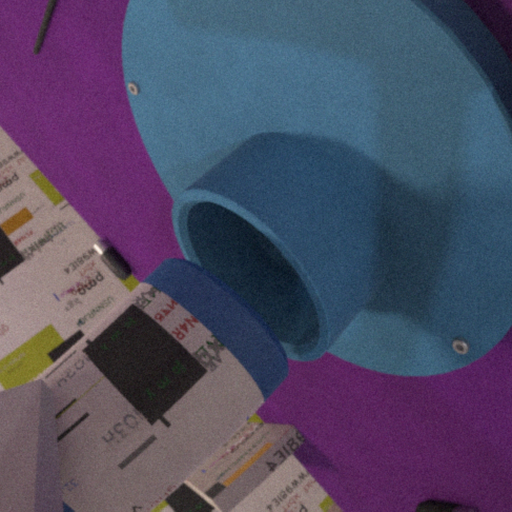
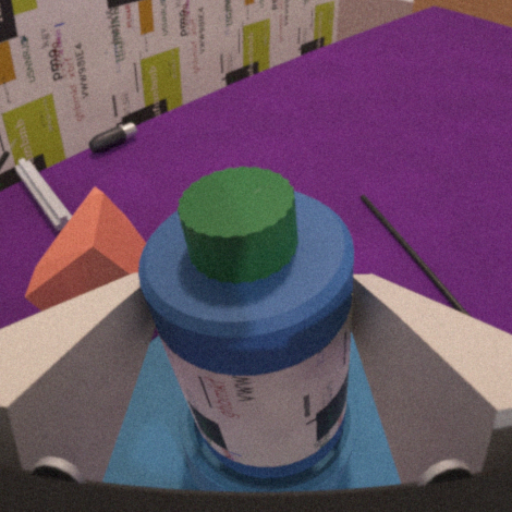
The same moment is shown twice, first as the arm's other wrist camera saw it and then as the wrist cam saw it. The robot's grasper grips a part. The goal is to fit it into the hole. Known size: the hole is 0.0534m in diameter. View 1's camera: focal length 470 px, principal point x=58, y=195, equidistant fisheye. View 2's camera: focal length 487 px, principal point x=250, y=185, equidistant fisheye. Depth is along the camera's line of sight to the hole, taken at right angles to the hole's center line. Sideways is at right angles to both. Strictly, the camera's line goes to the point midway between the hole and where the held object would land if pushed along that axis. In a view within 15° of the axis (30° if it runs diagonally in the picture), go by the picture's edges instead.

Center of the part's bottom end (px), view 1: x=228, y=315
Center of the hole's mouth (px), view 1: x=243, y=281
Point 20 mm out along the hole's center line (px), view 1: x=194, y=326
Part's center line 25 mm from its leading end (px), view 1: x=163, y=381
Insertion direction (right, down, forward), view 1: [0.80, -0.57, 0.21]
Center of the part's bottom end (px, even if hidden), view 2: x=272, y=414
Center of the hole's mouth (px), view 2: x=269, y=414
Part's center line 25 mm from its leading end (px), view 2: x=265, y=373
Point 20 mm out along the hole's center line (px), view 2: x=271, y=385
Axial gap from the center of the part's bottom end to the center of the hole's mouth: 12.3 mm
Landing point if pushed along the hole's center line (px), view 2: x=271, y=430
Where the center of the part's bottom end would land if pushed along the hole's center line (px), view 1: x=258, y=287
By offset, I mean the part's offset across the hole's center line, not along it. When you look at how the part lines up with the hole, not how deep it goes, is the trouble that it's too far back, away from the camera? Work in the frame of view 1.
No
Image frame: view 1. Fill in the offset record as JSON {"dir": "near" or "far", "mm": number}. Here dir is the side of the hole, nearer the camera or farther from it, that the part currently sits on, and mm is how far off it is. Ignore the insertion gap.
{"dir": "near", "mm": 5.0}
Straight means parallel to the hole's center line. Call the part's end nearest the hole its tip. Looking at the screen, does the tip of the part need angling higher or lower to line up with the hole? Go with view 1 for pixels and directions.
Lower
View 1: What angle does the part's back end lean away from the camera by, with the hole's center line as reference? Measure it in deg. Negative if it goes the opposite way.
5
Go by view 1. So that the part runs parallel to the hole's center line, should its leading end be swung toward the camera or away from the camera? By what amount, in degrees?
5° away
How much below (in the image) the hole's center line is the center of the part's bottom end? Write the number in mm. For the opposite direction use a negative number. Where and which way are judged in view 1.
4.2
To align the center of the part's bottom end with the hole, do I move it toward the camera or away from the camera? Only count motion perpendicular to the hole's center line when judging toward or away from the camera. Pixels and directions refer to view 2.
Away
